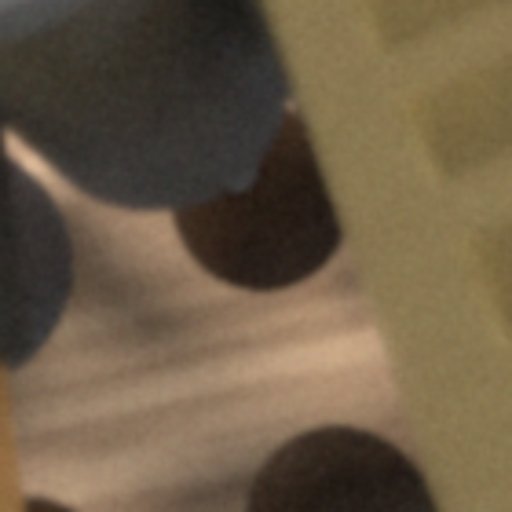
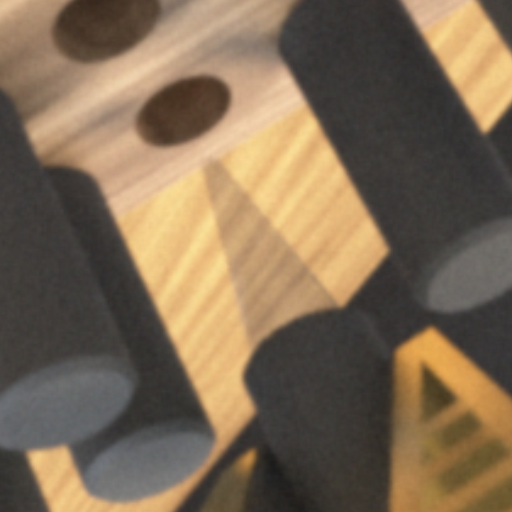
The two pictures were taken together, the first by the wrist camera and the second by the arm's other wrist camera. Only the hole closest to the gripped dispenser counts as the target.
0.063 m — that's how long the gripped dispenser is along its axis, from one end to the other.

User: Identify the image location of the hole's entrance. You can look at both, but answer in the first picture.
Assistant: [259, 196]

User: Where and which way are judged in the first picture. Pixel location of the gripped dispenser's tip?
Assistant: [237, 170]

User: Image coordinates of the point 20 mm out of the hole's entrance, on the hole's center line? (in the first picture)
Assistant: [202, 128]

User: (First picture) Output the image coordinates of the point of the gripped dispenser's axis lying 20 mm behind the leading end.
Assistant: [175, 96]

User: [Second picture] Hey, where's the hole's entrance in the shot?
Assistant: [183, 111]

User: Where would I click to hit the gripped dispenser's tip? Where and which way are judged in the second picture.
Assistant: [211, 164]

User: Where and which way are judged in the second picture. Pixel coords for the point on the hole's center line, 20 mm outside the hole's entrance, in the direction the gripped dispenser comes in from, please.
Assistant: [252, 245]

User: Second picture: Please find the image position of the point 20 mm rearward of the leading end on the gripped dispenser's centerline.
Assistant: [282, 303]

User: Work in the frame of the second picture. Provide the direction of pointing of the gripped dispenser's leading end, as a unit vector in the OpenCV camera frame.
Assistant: [-0.42, -0.79, 0.44]

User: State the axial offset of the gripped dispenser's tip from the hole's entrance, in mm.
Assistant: 8.2 mm

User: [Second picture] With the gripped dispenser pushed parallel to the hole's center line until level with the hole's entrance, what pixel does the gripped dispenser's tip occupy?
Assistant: [183, 111]

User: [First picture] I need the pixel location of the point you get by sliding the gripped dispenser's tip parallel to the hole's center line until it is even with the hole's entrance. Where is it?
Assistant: [260, 196]

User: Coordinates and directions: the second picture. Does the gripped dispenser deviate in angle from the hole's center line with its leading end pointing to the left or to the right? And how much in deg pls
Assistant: 0 degrees
